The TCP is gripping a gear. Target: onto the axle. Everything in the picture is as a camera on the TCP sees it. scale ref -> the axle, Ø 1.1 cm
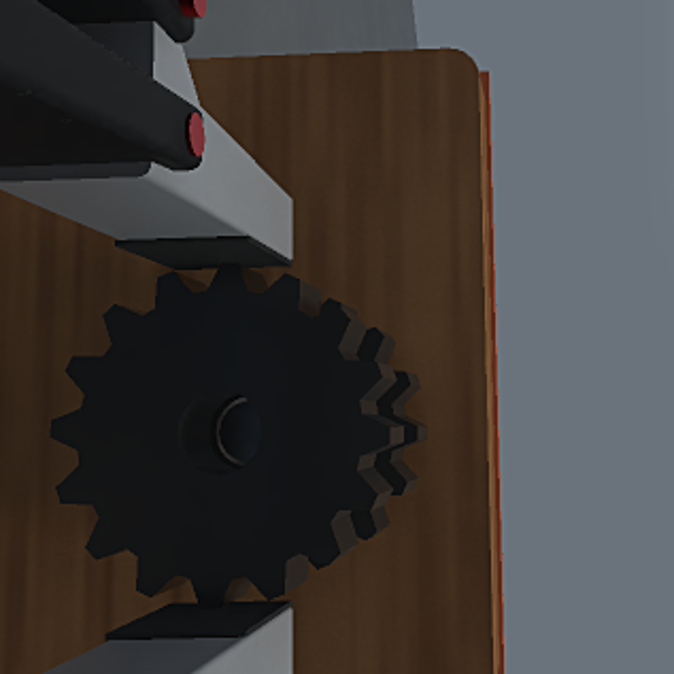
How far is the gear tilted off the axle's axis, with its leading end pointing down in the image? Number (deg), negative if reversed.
0
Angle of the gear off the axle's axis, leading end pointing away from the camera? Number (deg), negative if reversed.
0
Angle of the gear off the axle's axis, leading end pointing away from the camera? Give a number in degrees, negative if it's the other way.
0
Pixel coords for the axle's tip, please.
(249, 431)
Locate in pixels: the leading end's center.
(247, 431)
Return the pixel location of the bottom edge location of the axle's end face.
(249, 461)
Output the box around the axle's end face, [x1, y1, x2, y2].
[219, 401, 278, 461]
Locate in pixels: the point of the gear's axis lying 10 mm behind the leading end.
(226, 432)
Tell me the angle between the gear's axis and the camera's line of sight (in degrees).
17 deg
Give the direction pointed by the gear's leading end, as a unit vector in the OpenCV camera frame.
[0.03, 0.14, 0.99]
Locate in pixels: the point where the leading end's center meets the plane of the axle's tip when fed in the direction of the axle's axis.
(251, 431)
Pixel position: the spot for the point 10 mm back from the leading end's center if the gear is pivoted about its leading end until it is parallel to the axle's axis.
(226, 432)
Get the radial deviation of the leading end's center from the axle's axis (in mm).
0 mm
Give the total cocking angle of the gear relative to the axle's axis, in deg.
0 deg
